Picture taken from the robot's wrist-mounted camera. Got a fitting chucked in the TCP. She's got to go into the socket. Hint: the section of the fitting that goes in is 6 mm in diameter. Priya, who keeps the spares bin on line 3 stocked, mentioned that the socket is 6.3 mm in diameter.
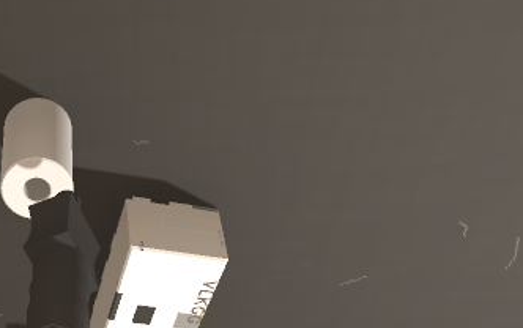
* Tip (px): [67, 201]
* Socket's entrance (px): [36, 190]
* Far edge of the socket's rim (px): [36, 201]
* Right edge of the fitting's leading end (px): [80, 201]
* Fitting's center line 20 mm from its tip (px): [62, 258]
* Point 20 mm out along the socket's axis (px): [35, 246]
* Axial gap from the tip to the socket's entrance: 9.5 mm
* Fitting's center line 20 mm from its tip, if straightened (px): [68, 261]
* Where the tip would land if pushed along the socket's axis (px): [66, 175]
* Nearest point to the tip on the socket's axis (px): [36, 216]

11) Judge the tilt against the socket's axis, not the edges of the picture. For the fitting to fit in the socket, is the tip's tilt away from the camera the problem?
Yes

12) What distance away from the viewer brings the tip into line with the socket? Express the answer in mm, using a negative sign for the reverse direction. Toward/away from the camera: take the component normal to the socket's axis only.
3.9

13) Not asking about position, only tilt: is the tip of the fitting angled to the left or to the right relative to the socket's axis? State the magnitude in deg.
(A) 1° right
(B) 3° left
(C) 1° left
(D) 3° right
D
